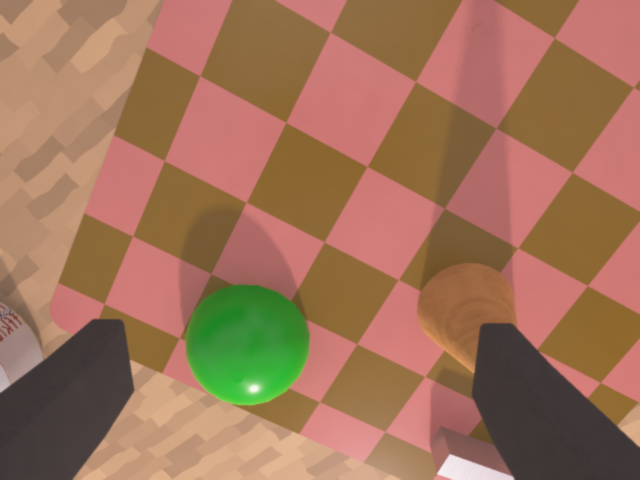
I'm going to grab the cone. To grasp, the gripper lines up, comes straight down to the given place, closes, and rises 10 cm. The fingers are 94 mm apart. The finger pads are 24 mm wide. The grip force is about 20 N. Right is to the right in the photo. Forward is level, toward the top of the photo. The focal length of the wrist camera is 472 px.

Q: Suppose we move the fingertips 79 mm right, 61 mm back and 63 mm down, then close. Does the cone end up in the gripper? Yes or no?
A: No

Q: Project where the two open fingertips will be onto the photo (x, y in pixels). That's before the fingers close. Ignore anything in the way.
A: (385, 399) and (602, 402)

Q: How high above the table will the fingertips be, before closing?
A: 45 mm

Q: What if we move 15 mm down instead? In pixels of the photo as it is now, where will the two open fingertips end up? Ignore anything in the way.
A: (149, 330) and (461, 333)

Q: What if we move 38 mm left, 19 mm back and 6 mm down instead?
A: (21, 398) and (334, 402)

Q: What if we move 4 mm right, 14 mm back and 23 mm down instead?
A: (176, 354) and (464, 357)
